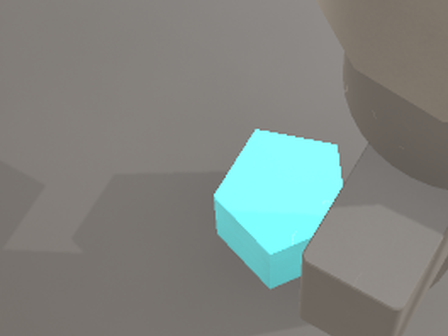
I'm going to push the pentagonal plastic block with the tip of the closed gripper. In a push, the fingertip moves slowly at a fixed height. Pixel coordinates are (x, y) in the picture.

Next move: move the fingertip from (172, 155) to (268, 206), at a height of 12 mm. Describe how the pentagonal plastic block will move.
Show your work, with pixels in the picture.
In the picture, it goes mostly right.
The center of mass is at (284, 208). Projected to the push's height, it's at (284, 214).
The push's line passes through the center of mass.
Pushing right, through the center of mass, slides it with almost no turn.
Answer: It slides along with almost no turn.
